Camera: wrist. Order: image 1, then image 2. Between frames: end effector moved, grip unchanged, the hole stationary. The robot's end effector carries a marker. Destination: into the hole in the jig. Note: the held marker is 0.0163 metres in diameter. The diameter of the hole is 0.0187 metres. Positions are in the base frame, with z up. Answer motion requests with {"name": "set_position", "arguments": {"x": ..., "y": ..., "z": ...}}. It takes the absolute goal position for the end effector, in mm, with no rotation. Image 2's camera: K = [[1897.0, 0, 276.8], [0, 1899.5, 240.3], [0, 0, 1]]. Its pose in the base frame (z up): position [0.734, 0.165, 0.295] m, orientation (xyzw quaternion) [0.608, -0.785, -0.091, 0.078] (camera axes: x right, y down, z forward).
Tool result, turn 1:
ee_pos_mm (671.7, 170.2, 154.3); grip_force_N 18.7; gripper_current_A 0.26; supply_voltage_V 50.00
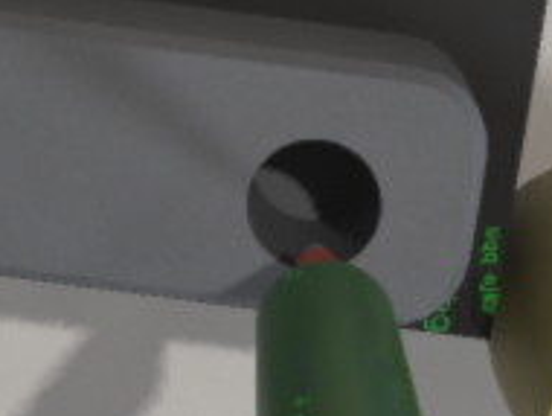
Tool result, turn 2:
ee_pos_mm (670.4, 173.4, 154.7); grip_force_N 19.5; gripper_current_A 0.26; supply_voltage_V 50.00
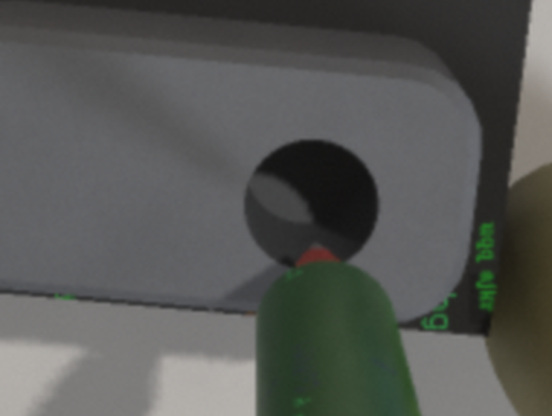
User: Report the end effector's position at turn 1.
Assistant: (671.7, 170.2, 154.3)
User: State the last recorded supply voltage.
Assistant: 50.00 V
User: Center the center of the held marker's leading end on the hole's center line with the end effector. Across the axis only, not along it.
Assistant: {"name": "set_position", "arguments": {"x": 674.5, "y": 172.6, "z": 154.7}}
